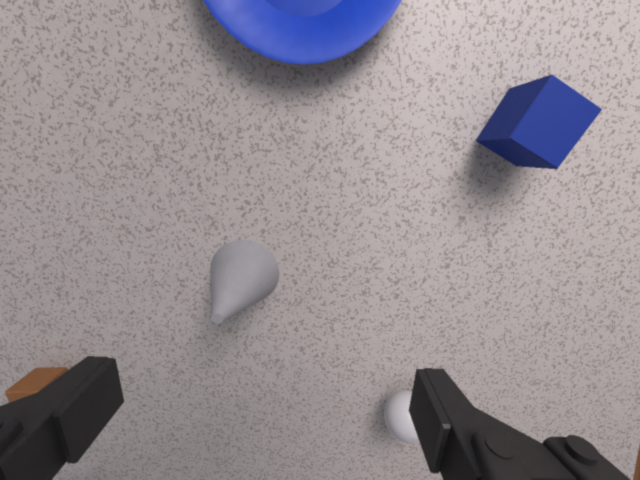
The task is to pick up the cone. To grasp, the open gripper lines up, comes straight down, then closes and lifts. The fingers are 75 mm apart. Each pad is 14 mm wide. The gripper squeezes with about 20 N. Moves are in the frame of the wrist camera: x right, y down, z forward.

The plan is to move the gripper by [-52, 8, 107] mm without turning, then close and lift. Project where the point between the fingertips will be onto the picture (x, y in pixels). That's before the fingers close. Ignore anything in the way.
[217, 311]

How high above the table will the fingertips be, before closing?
65 mm

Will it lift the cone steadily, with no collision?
Yes.

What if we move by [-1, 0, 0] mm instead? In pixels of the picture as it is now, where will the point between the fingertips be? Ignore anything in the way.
[263, 384]

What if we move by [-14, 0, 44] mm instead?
[253, 329]
